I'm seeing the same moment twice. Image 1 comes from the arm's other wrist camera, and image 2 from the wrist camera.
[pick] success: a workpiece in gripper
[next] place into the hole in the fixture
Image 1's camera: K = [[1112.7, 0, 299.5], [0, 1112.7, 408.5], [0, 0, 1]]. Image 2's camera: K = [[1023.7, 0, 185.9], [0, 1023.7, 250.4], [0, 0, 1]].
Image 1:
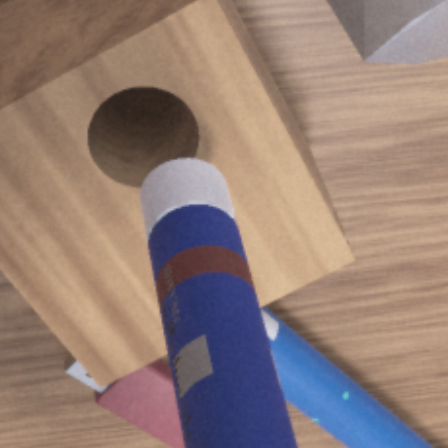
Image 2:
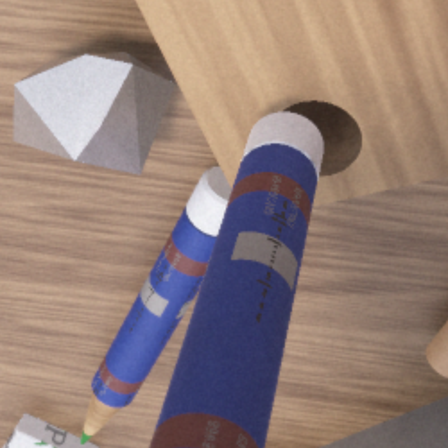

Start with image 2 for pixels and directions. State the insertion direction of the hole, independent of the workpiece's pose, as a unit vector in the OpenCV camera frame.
[0.20, -0.66, 0.73]
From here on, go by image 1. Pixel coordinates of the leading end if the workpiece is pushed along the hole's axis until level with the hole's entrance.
(176, 163)
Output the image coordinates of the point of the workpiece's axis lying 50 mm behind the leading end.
(229, 398)
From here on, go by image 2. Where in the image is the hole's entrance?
(315, 139)
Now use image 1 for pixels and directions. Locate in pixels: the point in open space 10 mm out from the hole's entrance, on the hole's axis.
(149, 166)
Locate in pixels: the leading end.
(183, 192)
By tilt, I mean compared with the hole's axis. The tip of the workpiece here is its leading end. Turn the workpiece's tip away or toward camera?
away
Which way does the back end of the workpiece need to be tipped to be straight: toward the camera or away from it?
The back end needs to be tipped toward the camera.
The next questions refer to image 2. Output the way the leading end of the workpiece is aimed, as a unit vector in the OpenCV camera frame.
[0.21, -0.58, 0.79]
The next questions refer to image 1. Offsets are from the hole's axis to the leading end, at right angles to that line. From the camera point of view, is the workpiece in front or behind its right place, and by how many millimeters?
Behind, 6 mm
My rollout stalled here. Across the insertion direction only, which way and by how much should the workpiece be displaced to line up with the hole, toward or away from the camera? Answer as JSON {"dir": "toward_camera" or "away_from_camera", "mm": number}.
{"dir": "toward_camera", "mm": 6}
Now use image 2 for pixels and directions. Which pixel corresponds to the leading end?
(286, 143)
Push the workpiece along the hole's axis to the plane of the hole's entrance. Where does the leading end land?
(292, 115)
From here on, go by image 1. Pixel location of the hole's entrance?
(143, 138)
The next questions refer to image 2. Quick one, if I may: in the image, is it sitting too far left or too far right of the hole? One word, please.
left
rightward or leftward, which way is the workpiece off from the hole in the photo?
leftward
